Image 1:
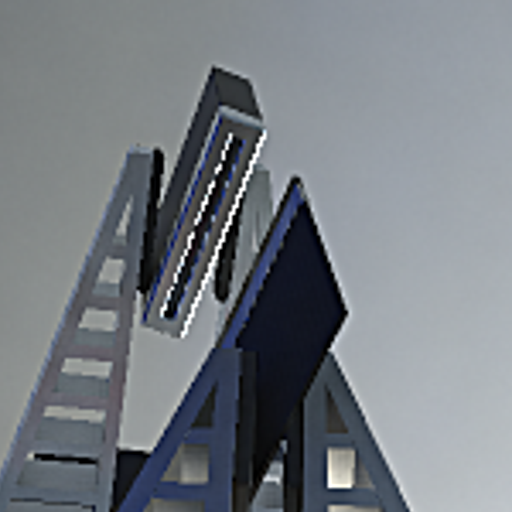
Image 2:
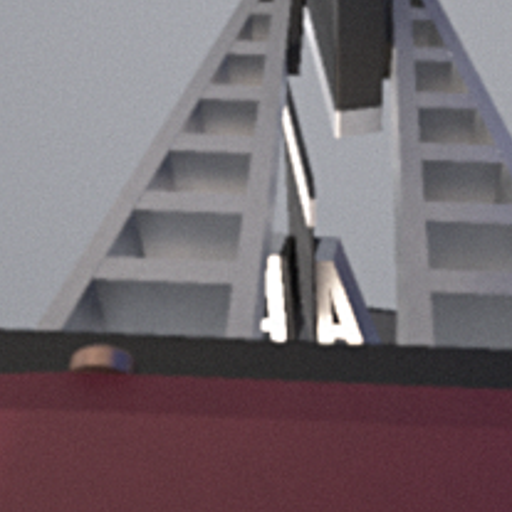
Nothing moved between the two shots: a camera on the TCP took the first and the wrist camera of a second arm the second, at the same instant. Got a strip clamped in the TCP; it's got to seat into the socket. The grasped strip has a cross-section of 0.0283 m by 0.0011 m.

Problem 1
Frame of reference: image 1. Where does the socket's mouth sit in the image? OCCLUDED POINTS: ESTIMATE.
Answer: (201, 232)
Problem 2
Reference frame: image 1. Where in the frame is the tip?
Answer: (253, 270)
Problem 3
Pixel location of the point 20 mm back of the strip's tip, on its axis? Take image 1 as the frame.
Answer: (265, 331)
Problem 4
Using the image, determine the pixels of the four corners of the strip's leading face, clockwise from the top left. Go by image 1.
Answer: (292, 175), (299, 178), (217, 357), (210, 355)
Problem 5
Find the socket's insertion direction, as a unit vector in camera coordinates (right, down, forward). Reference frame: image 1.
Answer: [-0.08, -0.48, 0.87]
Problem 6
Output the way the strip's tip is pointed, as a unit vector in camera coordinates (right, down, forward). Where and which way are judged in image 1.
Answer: [-0.08, -0.48, 0.87]
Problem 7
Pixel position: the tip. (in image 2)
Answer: (295, 119)
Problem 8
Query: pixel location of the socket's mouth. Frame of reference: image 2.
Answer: (337, 63)
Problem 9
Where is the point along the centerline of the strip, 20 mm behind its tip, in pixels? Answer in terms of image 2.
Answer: (298, 204)
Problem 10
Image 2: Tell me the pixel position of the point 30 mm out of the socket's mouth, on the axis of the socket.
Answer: (337, 197)
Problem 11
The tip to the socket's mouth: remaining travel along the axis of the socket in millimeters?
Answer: 11.6 mm
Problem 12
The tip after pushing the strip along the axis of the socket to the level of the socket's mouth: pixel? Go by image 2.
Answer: (293, 63)
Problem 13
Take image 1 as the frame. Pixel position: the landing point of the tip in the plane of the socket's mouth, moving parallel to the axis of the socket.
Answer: (247, 240)
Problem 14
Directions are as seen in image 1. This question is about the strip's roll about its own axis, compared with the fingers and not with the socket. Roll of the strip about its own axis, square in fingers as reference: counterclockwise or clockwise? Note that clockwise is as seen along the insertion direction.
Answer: Clockwise
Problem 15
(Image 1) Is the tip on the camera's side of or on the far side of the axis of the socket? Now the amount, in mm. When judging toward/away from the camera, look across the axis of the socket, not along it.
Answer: Far side, 2.3 mm
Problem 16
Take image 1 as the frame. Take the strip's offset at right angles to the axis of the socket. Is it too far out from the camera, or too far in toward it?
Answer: Too far out from the camera, 2.3 mm.
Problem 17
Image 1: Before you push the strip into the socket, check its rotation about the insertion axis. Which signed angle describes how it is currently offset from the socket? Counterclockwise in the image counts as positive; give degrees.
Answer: -2°
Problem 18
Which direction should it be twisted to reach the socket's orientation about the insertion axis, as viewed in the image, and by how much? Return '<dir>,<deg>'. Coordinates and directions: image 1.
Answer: counterclockwise,2
